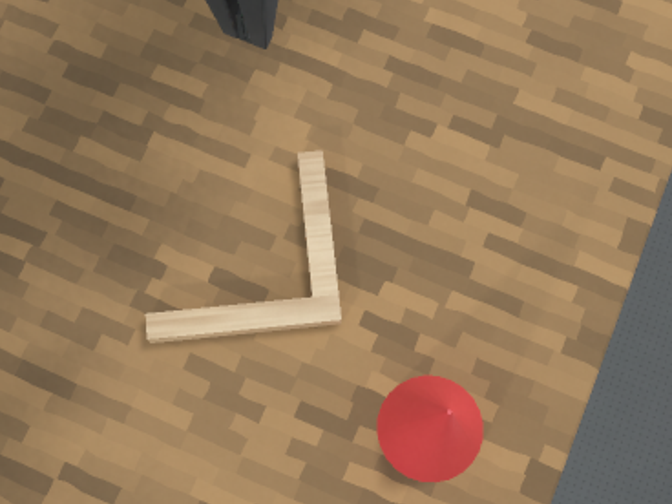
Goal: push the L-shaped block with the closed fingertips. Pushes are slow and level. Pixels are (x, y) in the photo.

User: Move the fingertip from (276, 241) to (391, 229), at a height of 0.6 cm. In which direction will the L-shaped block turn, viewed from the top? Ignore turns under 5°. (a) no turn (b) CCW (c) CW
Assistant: c
